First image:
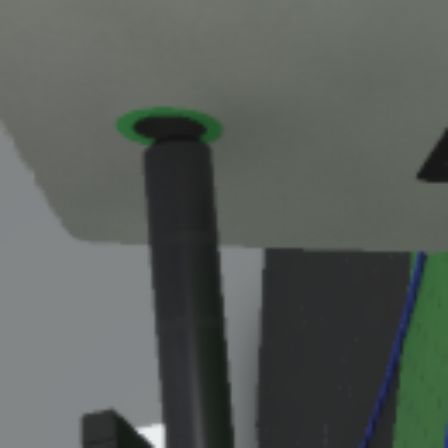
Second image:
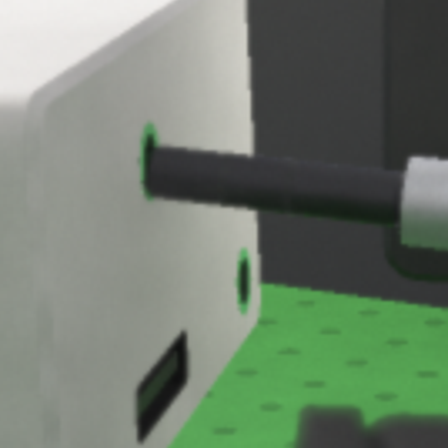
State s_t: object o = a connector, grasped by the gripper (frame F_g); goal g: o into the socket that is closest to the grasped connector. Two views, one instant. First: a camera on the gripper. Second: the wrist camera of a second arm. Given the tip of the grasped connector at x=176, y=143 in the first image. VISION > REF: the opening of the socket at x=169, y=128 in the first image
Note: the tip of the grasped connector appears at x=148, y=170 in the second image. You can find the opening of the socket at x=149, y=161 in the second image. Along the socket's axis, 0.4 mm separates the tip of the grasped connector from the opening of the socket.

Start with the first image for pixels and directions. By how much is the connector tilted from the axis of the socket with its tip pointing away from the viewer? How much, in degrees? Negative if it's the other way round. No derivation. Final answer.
0
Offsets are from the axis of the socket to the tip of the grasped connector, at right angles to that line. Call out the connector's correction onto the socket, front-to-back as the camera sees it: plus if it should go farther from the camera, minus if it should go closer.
-2 mm
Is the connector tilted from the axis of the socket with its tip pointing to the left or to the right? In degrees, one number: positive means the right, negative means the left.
-6
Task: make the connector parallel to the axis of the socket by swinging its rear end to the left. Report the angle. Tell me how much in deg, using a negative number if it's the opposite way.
6
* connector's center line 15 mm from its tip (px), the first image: x=188, y=306
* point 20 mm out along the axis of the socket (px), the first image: x=161, y=353
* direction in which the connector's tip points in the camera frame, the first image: [-0.08, -1.00, 0.04]
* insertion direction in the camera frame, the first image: [0.04, -1.00, 0.03]
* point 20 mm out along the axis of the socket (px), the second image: x=319, y=162
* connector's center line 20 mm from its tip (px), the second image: x=318, y=190
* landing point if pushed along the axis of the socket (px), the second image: x=144, y=170
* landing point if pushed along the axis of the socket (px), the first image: x=176, y=139
